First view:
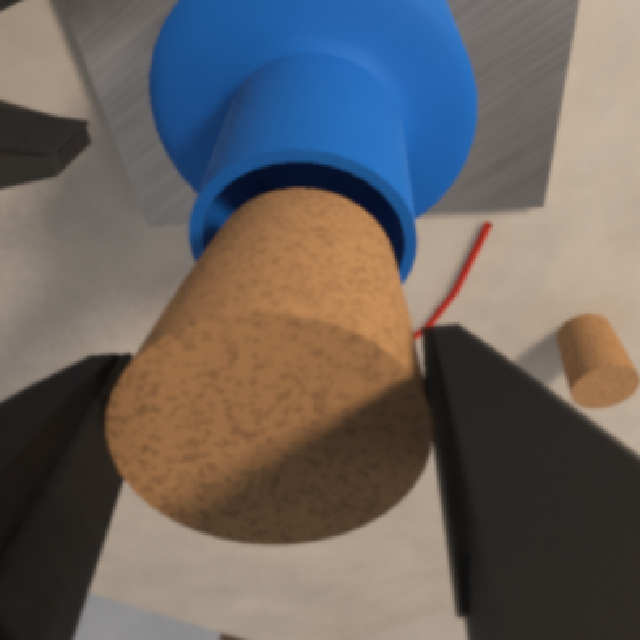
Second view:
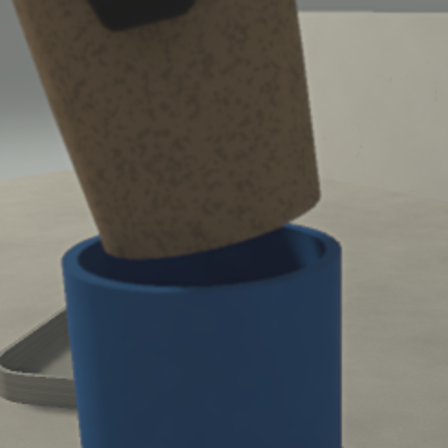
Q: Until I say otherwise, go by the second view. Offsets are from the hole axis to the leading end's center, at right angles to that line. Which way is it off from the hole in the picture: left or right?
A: Right
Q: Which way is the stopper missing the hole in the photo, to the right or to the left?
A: It's missing it to the right.
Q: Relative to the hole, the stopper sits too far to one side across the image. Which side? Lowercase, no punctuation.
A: right
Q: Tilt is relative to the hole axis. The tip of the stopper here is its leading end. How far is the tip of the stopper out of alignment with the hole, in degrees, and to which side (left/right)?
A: 11 degrees, right
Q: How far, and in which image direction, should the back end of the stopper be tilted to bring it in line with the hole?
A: 11° to the right
